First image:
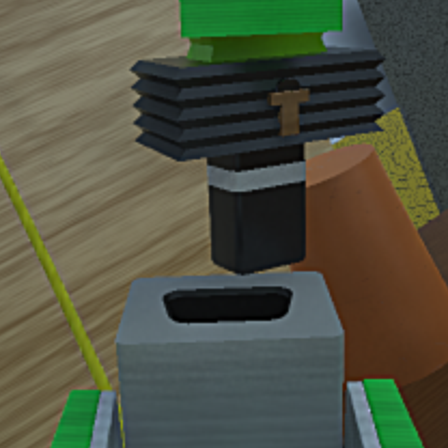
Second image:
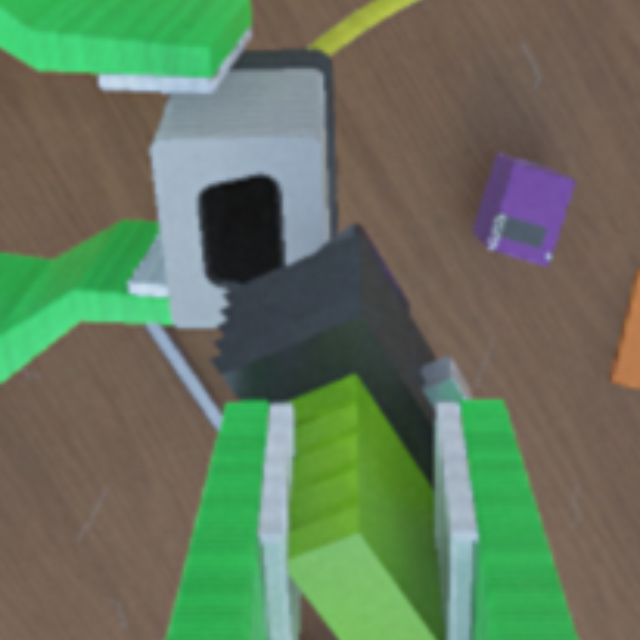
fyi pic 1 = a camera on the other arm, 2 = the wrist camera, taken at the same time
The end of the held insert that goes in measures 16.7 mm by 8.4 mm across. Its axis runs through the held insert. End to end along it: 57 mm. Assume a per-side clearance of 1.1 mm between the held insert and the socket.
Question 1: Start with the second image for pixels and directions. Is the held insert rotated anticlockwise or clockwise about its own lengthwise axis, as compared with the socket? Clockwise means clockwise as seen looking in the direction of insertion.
Anticlockwise
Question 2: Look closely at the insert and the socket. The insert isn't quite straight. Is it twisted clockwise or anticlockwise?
anticlockwise
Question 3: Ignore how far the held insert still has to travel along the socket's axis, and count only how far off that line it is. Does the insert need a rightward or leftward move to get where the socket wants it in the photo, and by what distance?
Leftward, 17 mm
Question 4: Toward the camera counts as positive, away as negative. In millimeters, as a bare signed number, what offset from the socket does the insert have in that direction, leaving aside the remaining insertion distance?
-5
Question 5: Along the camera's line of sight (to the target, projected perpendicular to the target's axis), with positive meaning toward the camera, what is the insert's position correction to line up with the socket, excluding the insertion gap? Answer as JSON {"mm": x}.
{"mm": 5}
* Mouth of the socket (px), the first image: [227, 304]
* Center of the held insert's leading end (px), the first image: [262, 261]
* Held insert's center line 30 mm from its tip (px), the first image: [258, 91]
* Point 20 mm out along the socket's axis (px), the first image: [222, 178]
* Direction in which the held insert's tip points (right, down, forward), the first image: [0.04, 0.97, 0.25]
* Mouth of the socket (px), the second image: [242, 237]
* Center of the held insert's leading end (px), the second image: [360, 273]
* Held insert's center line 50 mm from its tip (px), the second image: [367, 557]
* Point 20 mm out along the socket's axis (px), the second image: [228, 323]
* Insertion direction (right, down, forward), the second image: [0.03, -0.43, 0.90]
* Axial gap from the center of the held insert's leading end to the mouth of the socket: 0 mm
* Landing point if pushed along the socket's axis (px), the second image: [360, 272]
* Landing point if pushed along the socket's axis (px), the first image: [262, 261]
